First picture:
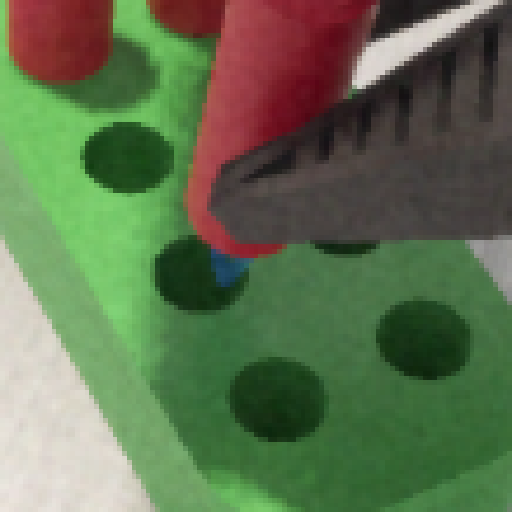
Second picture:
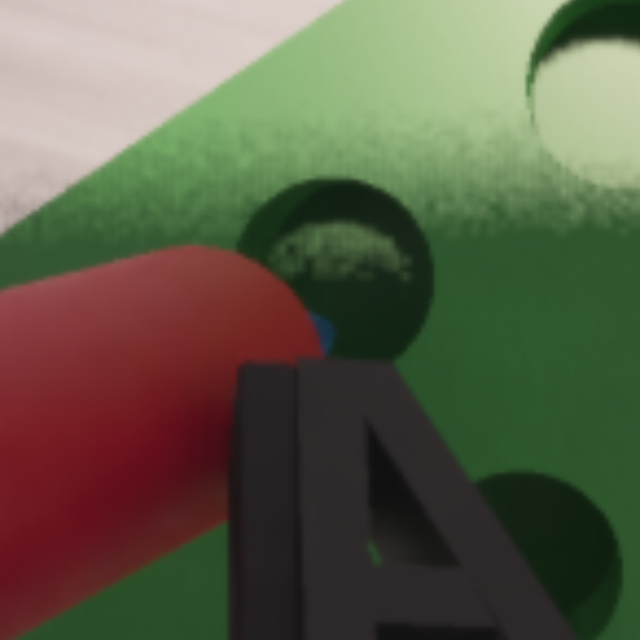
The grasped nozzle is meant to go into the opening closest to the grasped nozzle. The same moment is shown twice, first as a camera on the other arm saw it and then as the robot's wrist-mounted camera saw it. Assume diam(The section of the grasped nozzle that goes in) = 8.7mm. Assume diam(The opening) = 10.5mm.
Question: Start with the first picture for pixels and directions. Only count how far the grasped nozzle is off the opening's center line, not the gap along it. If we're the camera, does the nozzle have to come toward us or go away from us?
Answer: away from us
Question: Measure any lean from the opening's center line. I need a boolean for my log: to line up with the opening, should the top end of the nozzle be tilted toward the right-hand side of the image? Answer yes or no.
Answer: no
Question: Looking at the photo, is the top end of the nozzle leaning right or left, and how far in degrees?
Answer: Right, 4°
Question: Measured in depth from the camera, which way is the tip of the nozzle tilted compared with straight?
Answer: Away from the camera
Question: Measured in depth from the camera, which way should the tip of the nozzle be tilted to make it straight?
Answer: Toward the camera
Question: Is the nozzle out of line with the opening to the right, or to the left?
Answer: right
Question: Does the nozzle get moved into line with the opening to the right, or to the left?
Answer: left
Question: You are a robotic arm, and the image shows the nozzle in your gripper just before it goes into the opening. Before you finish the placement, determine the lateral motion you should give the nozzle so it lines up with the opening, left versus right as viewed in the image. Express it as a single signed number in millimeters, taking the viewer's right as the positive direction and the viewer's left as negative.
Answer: -3 mm
